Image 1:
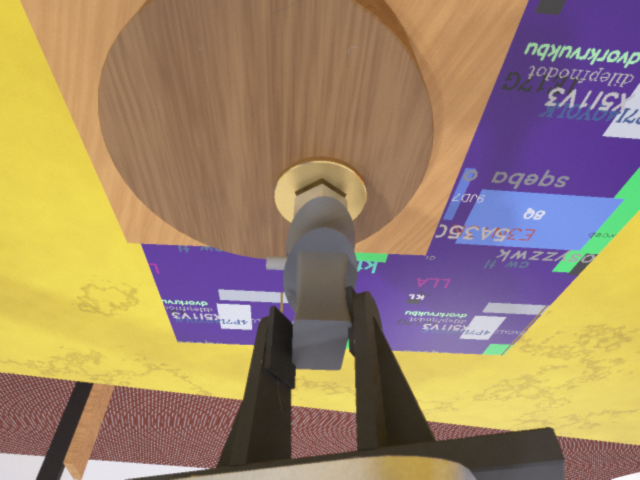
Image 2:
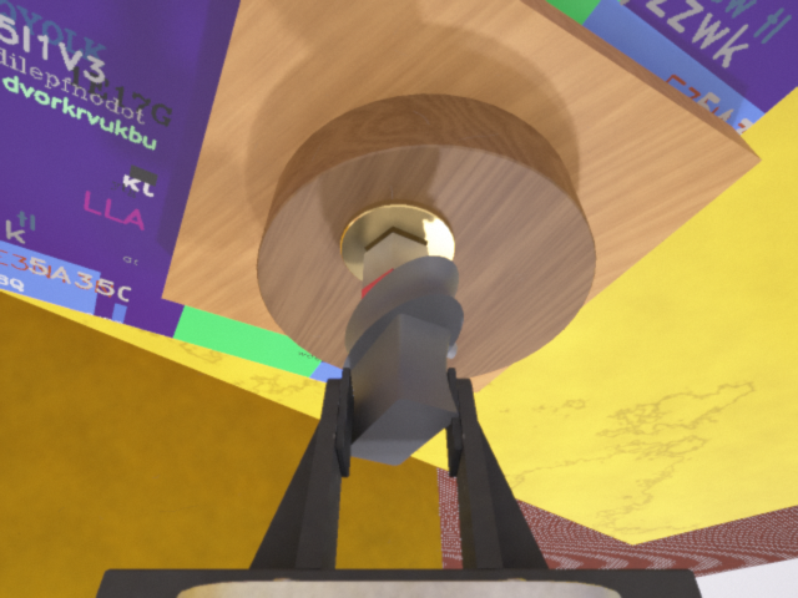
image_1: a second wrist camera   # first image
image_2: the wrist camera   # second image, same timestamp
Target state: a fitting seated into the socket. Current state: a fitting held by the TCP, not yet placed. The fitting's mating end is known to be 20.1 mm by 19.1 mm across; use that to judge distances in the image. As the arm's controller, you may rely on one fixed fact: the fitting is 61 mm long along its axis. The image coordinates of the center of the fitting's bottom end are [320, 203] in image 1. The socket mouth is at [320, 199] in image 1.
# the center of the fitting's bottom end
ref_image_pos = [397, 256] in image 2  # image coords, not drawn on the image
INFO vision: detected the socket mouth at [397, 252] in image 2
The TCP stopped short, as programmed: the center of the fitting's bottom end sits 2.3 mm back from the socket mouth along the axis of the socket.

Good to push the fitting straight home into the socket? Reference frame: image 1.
Yes. It's lined up and straight, so guide it straight in.
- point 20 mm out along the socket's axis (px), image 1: [320, 236]
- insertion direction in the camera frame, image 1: [0.00, -0.74, 0.67]
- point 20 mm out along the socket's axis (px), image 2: [397, 298]
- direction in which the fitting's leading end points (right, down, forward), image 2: [-0.01, -0.74, 0.67]
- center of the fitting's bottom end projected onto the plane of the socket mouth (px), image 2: [397, 251]
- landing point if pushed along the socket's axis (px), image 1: [320, 199]
